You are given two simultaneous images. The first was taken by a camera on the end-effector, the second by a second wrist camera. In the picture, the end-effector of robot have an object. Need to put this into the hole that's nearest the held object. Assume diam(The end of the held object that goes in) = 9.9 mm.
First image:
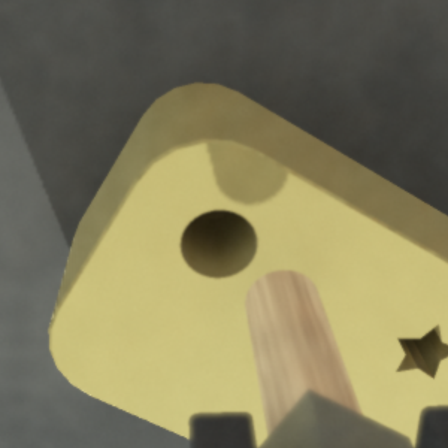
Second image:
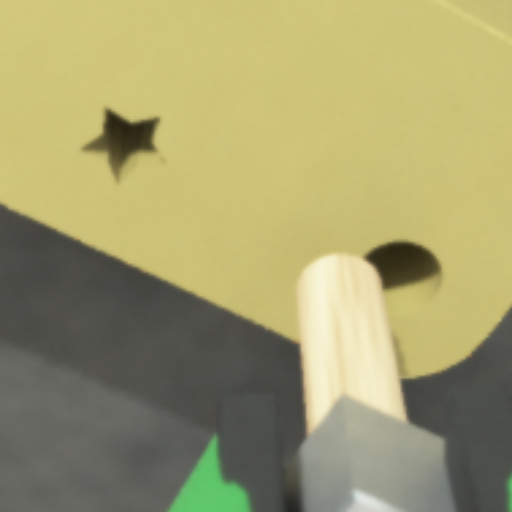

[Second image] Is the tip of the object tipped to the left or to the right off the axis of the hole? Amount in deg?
0°

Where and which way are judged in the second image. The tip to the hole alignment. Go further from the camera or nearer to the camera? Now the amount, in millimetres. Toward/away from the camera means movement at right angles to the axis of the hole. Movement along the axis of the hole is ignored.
5.7 mm further

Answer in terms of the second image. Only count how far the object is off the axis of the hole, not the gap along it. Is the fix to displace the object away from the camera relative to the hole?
Yes

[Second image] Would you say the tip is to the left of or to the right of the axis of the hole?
left

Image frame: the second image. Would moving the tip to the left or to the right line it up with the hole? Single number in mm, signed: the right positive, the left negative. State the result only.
+7.2
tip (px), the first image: (282, 301)
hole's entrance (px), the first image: (218, 244)
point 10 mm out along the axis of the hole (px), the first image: (223, 281)
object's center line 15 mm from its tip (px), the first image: (301, 373)
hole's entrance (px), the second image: (398, 279)
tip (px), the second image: (339, 290)
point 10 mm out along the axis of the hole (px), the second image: (408, 329)
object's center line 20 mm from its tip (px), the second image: (354, 408)
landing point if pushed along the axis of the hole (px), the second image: (333, 250)
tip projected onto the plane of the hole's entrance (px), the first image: (273, 270)
